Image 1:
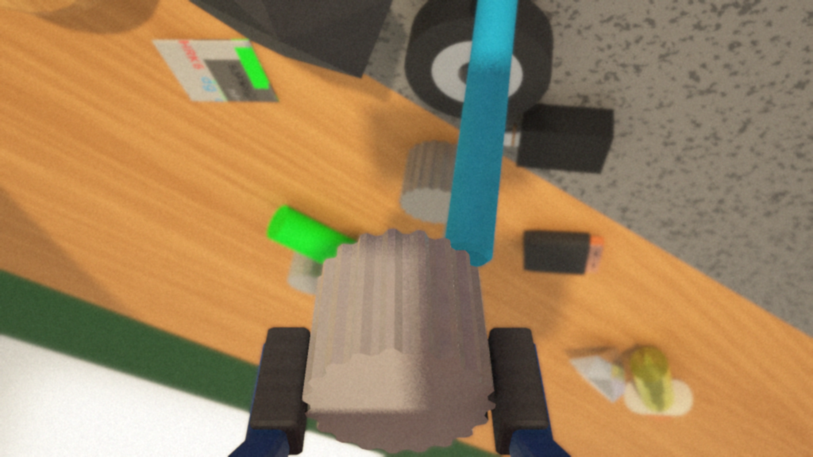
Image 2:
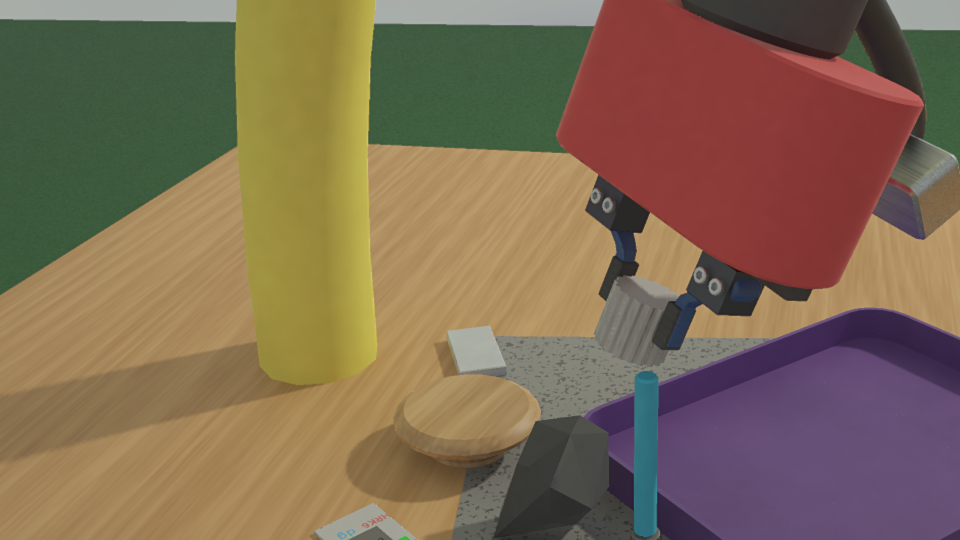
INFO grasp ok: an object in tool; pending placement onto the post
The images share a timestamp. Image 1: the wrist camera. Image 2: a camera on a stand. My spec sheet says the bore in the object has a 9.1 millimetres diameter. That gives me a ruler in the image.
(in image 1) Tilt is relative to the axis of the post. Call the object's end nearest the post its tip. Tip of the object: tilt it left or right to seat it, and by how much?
Right by 8°
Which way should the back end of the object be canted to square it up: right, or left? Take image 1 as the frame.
It should be canted left.
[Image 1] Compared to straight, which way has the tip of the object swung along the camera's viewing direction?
Away from the camera
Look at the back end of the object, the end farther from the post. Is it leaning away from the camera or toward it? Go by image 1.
Toward it
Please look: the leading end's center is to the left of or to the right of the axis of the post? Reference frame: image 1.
left
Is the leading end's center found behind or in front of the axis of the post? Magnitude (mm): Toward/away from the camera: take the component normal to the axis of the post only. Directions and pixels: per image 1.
0.4 mm behind
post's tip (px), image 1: [467, 258]
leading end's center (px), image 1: [399, 287]
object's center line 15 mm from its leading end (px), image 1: [399, 360]
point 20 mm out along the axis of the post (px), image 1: [454, 370]
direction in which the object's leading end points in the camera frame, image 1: [-0.01, -0.68, 0.73]
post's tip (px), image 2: [646, 375]
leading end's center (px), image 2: [628, 347]
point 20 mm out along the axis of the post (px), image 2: [647, 327]
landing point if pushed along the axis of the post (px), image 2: [628, 363]
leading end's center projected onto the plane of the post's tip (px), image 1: [405, 251]
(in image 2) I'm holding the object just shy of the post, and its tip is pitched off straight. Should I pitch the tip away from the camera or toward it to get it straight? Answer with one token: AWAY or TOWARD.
AWAY
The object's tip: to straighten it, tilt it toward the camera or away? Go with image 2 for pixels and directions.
Away, by 4°.
